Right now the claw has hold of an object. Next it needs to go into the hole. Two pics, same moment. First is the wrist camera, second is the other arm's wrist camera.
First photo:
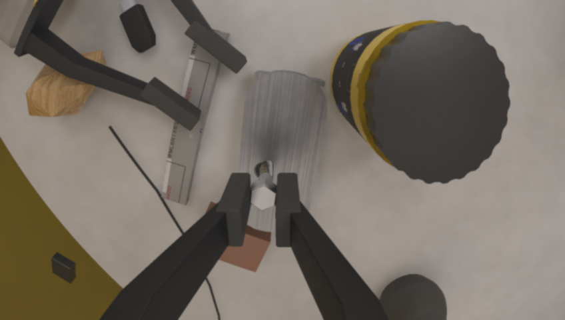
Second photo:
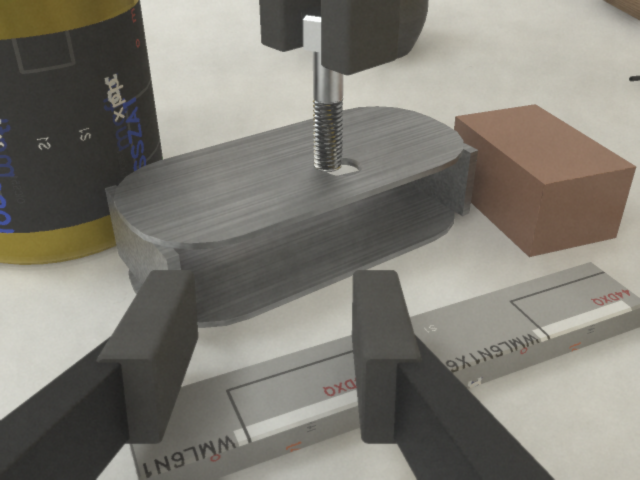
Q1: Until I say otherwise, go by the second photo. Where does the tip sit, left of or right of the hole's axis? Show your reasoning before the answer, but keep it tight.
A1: Tip at (327, 165), hole at (342, 166)
Gap along the axis ≈ 0.1 mm
Pushed straight in, it lands at (327, 166)
Its miss has a component of 15.0 px left
Scale that way ≈ 3.68 px/mm
Offset = 15.0 / 3.68 = 4.1 mm
Answer: Left
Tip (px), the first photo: (267, 166)
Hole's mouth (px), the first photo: (262, 170)
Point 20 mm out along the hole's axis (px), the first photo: (260, 184)
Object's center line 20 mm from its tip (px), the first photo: (265, 180)
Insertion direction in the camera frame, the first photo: [0.00, -0.34, 0.94]
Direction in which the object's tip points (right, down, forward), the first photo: [0.00, -0.34, 0.94]
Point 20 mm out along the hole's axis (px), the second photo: (344, 96)
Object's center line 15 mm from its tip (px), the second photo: (328, 114)
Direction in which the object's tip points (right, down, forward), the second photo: [0.00, 0.84, 0.55]
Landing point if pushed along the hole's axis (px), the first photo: (267, 166)
